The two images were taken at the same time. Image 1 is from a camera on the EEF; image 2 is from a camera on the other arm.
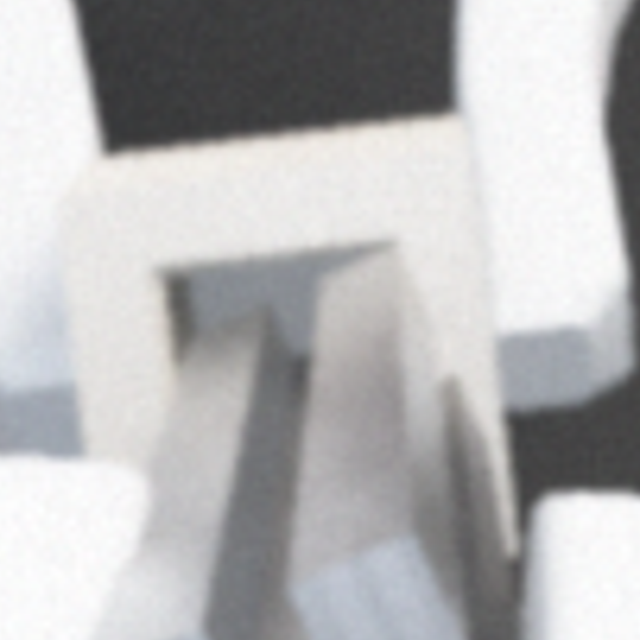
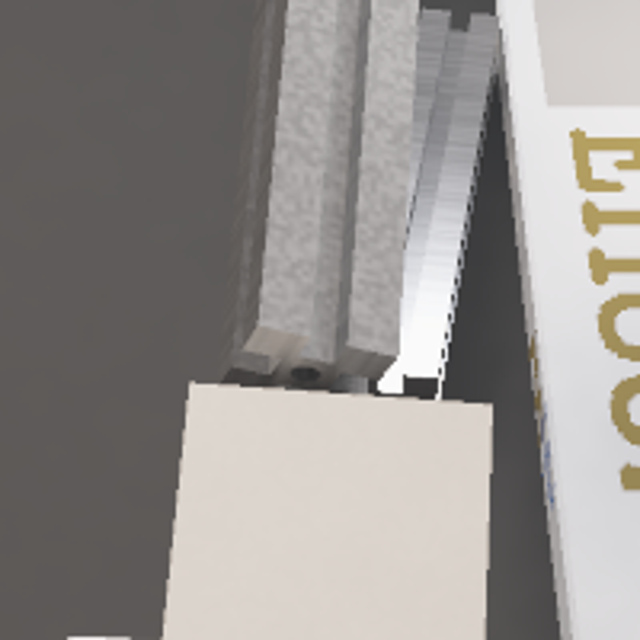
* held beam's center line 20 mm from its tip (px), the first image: (337, 473)
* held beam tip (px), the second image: (305, 373)
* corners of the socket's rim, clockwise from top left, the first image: (160, 279), (385, 253), (412, 475), (189, 501)
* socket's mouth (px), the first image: (287, 377)

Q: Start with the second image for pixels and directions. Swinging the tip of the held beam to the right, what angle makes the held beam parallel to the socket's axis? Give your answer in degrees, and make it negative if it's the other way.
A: 0

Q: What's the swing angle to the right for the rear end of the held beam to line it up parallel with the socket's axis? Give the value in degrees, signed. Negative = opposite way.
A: 0
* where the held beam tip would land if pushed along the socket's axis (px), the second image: (299, 454)
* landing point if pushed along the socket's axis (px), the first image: (343, 373)
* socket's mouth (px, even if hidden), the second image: (337, 456)
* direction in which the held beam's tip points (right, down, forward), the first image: [-0.03, -0.12, 0.99]
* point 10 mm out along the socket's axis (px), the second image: (346, 327)

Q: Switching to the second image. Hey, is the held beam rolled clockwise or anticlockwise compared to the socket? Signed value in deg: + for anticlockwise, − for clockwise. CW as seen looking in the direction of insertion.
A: 18

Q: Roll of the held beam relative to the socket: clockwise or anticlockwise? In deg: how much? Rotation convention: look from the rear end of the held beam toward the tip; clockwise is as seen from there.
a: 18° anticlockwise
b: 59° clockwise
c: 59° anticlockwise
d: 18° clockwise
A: a
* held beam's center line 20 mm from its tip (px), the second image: (324, 135)

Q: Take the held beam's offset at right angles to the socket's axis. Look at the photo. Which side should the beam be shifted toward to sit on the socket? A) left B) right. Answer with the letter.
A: B

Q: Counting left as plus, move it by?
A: -3 mm
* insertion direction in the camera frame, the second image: [-0.04, 0.91, -0.41]
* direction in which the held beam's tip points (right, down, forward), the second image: [-0.04, 0.90, -0.43]

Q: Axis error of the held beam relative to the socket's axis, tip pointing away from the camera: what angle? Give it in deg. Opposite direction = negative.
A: -1
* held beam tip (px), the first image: (341, 392)
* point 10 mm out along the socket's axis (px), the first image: (281, 409)

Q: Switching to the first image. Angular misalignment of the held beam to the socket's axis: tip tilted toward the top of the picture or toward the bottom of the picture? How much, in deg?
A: 1° up

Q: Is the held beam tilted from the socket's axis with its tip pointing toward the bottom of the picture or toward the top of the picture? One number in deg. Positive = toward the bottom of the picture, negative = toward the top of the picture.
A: -1
